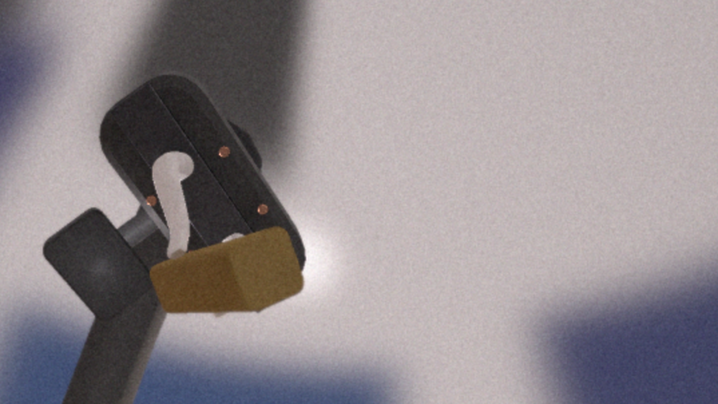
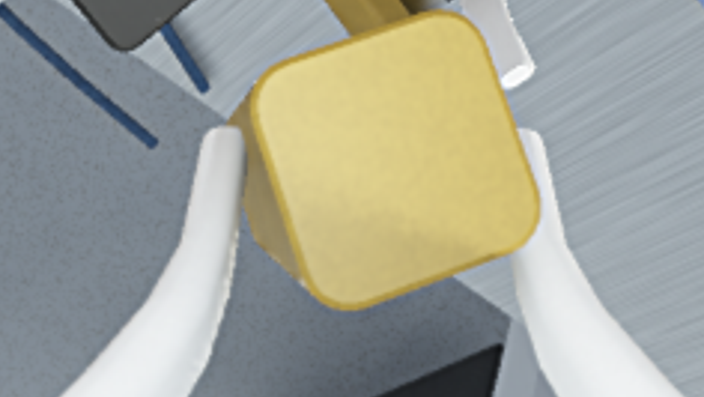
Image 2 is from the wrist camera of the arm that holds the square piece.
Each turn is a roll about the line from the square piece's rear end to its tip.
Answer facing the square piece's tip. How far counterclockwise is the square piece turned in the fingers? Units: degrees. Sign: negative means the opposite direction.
-19

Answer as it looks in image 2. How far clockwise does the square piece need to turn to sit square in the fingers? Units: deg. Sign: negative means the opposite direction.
19
